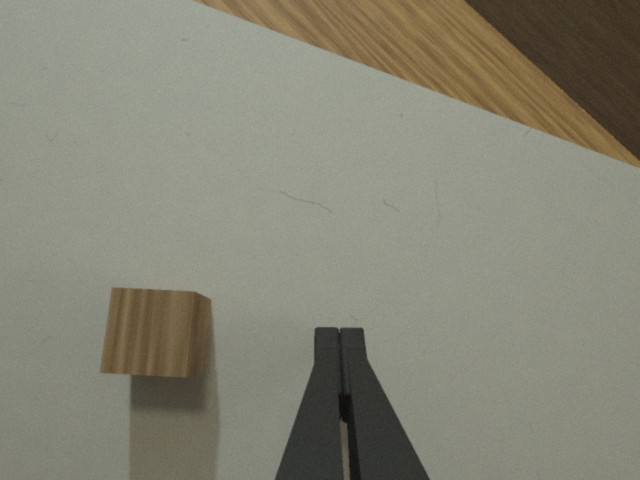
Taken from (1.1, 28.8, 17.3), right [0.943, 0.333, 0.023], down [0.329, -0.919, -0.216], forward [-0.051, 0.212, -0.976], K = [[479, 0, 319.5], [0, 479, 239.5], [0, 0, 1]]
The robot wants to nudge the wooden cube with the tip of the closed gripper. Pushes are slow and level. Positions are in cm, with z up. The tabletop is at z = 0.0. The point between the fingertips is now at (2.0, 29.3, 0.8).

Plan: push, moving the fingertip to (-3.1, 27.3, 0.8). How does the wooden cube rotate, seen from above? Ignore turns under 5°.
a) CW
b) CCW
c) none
a
